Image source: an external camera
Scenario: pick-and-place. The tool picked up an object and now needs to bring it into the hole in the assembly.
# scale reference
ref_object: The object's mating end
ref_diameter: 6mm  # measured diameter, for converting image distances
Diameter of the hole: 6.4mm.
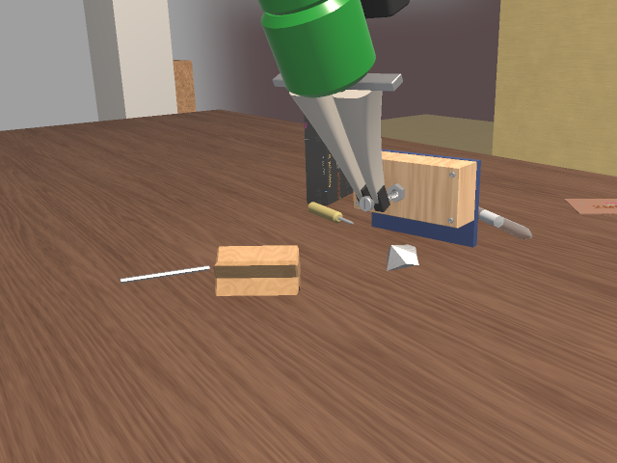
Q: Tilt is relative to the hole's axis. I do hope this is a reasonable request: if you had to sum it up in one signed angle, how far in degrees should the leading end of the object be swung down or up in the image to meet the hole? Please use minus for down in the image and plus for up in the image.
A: +2°

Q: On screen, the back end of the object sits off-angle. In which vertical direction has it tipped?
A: Up

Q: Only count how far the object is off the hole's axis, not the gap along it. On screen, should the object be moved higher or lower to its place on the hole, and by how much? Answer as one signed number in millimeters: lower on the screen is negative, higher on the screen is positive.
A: +1.2 mm

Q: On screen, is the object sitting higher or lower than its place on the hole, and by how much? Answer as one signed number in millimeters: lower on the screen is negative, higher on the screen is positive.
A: -1.2 mm

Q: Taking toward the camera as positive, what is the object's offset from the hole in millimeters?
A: 2.4 mm

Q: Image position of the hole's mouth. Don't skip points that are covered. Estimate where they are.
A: (394, 193)

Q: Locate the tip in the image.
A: (395, 194)

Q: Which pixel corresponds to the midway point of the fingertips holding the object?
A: (375, 206)

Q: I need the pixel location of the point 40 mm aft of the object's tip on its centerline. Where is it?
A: (364, 204)

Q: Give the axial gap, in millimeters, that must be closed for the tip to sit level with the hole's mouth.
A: 2.3 mm

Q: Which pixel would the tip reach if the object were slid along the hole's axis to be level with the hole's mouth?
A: (397, 194)
